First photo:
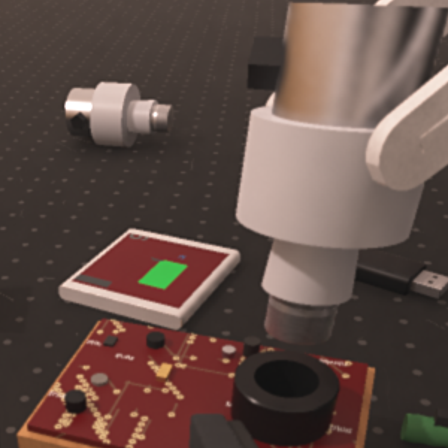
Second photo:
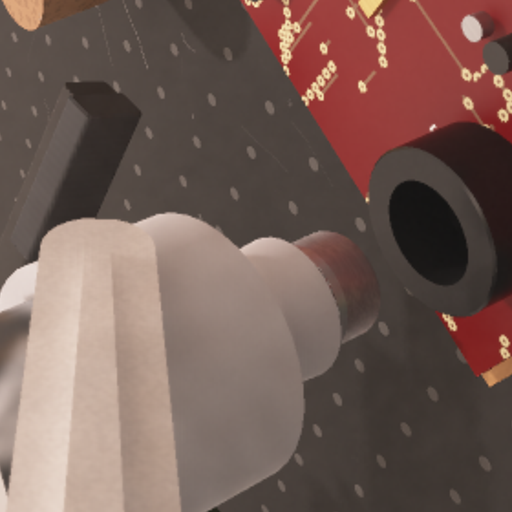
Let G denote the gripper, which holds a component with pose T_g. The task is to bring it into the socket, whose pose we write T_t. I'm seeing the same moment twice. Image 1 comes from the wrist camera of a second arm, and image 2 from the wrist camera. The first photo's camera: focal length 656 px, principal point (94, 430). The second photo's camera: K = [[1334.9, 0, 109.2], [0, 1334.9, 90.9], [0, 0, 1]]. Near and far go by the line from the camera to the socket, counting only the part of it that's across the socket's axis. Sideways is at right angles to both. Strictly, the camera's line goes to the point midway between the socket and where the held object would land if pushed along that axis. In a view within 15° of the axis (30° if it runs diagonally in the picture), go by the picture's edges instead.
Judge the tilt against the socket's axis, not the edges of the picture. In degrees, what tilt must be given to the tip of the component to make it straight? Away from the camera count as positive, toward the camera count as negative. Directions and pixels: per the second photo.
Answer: -9°
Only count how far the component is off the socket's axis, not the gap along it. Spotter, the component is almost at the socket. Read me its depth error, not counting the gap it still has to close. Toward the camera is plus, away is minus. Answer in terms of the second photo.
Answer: -2.0 mm
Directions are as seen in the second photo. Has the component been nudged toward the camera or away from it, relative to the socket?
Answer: Away from it
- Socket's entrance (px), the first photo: (286, 378)
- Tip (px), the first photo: (296, 331)
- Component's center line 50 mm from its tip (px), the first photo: (345, 106)
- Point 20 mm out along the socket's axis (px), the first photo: (298, 312)
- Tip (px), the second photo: (341, 281)
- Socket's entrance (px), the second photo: (427, 233)
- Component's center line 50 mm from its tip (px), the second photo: (63, 412)
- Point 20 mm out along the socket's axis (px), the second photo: (322, 283)
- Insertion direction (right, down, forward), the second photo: [0.85, -0.31, 0.43]
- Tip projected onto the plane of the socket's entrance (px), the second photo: (423, 242)
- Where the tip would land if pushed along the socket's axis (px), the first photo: (287, 383)
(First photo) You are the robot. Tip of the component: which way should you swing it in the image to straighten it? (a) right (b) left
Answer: a
